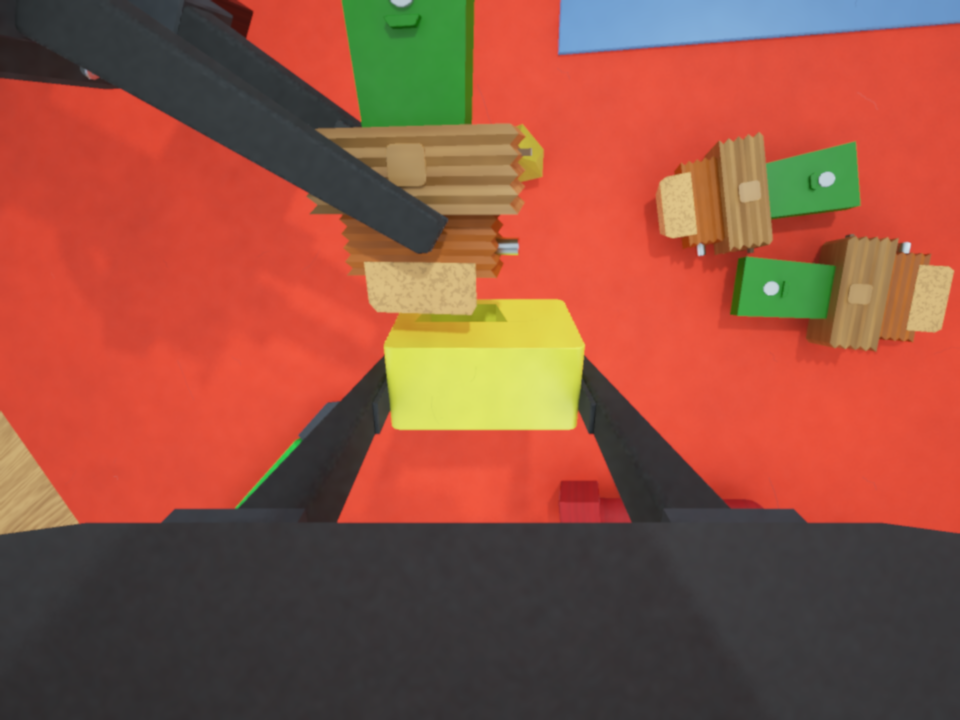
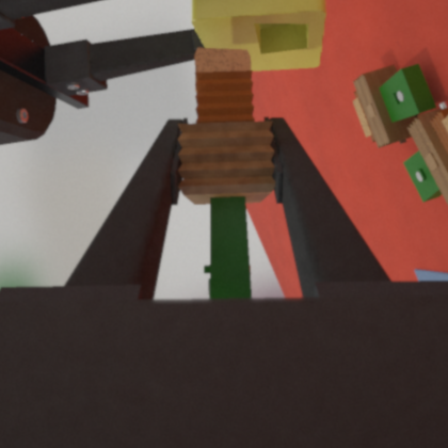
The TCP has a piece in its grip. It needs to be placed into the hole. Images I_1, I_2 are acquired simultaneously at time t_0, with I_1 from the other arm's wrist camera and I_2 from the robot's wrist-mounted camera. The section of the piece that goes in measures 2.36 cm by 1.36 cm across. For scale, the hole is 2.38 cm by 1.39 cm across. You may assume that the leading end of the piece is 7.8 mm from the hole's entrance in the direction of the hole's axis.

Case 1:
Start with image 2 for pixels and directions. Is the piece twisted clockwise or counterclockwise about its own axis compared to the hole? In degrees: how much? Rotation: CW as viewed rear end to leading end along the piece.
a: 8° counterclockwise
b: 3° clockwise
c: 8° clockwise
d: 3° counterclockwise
c

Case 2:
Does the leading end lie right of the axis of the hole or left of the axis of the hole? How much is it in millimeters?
Left, 16.3 mm

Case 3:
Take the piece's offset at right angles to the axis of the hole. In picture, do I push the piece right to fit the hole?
Yes

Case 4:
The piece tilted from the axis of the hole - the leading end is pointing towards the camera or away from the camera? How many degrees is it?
Away, 1°

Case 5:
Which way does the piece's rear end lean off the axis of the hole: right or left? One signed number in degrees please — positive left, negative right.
-1

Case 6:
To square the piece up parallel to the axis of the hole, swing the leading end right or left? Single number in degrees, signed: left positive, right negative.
-1

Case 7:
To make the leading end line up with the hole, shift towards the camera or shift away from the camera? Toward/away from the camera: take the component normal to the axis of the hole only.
Away
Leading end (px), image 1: (430, 304)
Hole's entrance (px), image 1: (462, 312)
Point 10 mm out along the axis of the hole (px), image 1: (461, 276)
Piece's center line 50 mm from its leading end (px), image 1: (412, 45)
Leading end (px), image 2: (223, 61)
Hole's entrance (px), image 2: (282, 38)
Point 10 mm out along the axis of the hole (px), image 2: (284, 73)
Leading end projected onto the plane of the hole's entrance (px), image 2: (222, 33)
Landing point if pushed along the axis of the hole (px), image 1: (432, 336)

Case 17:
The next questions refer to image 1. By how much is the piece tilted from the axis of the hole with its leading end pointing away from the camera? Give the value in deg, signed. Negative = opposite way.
-1

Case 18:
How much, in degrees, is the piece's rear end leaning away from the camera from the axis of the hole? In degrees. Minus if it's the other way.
1
